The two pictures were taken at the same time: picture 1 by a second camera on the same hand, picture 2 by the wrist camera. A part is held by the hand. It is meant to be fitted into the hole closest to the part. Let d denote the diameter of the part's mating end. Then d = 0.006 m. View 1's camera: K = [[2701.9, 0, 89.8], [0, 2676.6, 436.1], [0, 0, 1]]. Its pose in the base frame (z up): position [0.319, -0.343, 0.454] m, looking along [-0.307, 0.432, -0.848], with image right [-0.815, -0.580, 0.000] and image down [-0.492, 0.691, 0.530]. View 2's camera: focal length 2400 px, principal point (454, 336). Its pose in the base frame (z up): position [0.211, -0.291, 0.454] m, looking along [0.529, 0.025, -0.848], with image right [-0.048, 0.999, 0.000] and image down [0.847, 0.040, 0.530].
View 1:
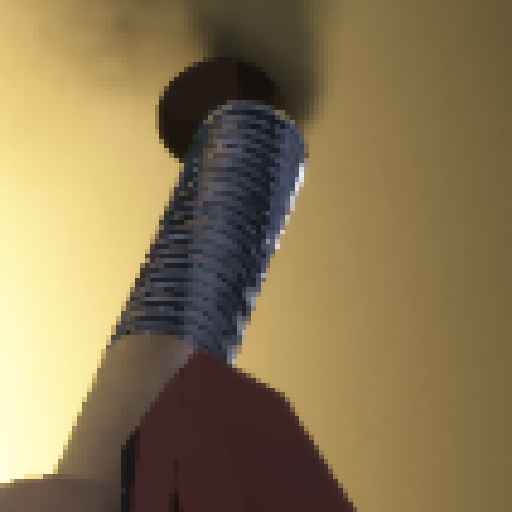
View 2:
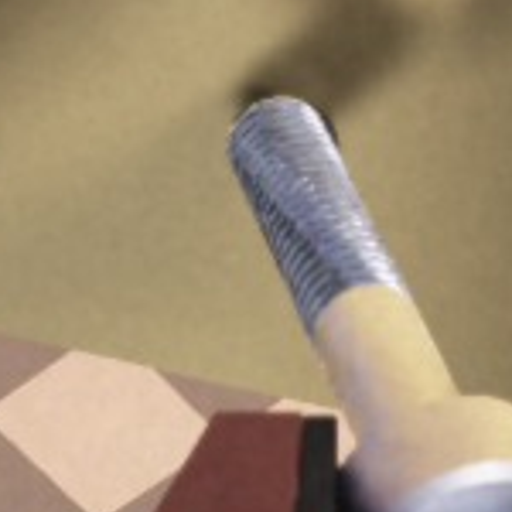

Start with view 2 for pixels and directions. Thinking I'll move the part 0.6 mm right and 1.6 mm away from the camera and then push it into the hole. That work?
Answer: No. Swing the part's rear end 19 degrees left and 4 degrees toward the camera, pivoting on its leading end. Then make that move, and push it straight in.
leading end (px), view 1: (253, 145)
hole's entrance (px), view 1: (221, 117)
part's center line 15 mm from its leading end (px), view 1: (180, 329)
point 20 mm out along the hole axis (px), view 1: (239, 303)
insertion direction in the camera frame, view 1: [0.00, -0.53, 0.85]
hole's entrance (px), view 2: (282, 146)
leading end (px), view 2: (273, 137)
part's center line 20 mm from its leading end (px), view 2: (372, 343)
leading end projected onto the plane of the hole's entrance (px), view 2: (276, 121)
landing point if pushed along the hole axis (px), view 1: (251, 128)
